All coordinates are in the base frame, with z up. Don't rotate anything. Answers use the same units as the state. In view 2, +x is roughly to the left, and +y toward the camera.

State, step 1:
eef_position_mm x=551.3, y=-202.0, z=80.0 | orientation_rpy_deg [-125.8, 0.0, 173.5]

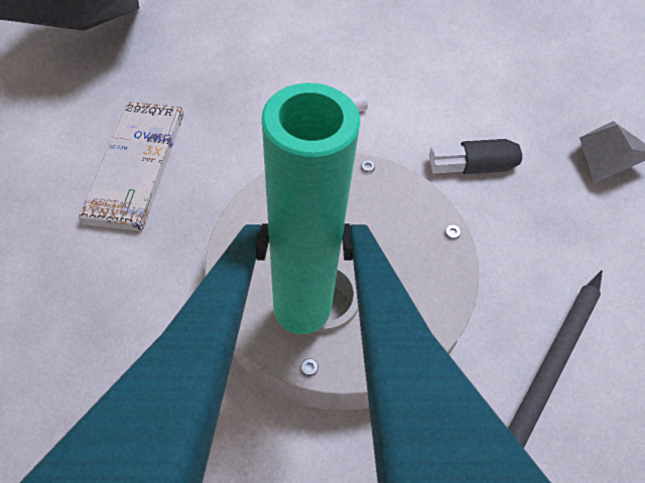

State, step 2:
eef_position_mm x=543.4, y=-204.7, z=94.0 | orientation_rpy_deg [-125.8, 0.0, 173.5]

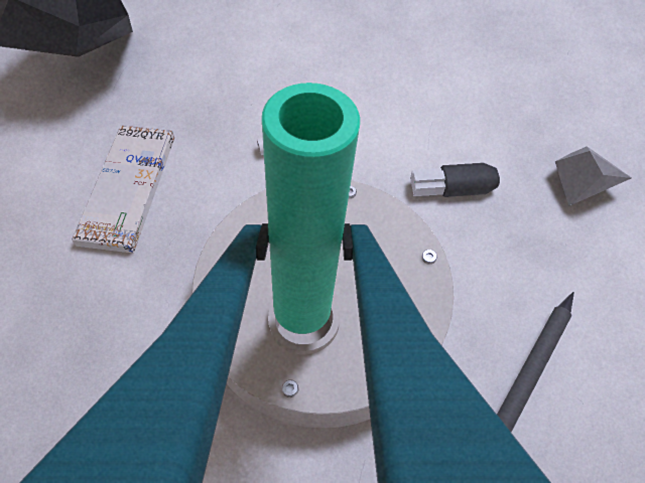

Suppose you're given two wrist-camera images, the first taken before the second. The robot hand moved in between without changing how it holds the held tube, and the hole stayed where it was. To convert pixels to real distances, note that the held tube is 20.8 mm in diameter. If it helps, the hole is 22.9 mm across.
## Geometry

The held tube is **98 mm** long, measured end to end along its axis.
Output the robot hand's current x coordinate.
543.4 mm
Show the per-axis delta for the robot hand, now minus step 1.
x=-7.9, y=-2.7, z=14.0
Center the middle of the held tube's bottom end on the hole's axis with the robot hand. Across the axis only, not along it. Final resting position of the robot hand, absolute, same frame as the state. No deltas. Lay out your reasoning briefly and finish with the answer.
Now at x=543.4, y=-204.7, z=94.0
Move by x=-0.5, y=-4.0, z=0.0
x: 543.4 - 0.5 = 542.9
y: -204.7 - 4.0 = -208.7
z: 94.0 + 0.0 = 94.0
Answer: x=542.9, y=-208.7, z=94.0
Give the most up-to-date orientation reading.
[-125.8, 0.0, 173.5]
